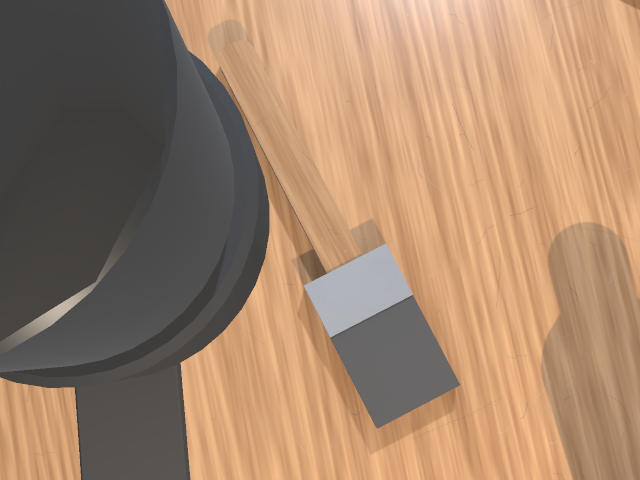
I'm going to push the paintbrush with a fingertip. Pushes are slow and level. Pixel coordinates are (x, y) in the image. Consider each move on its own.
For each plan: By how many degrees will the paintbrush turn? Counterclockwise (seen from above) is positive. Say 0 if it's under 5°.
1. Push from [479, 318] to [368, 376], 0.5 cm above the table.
-24
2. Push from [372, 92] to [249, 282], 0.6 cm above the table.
44
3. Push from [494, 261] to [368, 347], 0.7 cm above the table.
-22
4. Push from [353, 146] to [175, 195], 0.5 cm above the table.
39
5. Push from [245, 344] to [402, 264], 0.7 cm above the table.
30
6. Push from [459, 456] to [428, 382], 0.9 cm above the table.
0
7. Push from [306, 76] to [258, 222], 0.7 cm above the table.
32
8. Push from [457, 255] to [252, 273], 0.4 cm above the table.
-34
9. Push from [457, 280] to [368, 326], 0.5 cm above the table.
-19
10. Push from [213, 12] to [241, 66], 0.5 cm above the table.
0
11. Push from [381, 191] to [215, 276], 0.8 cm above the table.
47
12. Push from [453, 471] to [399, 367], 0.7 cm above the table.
0
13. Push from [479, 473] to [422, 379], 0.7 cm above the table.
0
